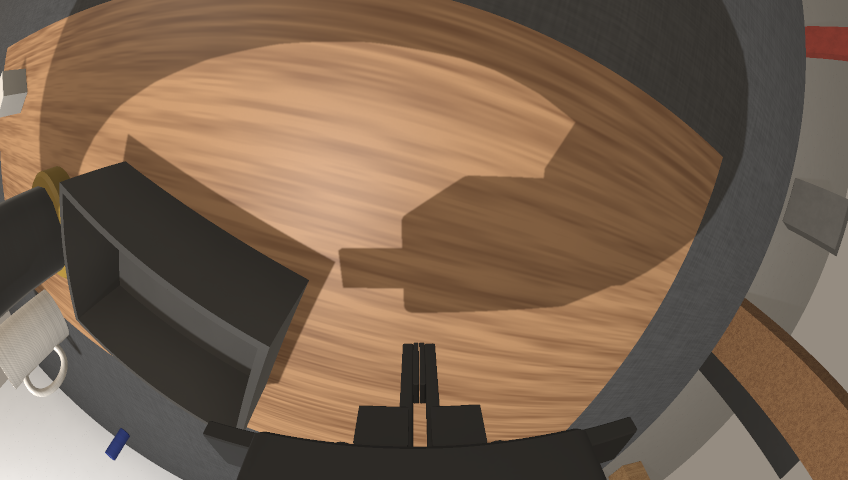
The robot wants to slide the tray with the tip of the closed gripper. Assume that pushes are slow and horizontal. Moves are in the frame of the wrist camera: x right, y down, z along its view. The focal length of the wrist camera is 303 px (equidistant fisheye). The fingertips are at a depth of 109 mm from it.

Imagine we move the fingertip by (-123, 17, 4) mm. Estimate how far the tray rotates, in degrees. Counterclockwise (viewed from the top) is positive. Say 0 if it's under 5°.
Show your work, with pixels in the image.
The push goes from (419, 352) to (181, 355).
In the image, it goes mostly left.
The center of mass is at (169, 299). Projected to the push's height, it's at (150, 318).
The push's line passes below the center of mass.
Pushing left, below the center of mass, turns it clockwise.
Answer: -14
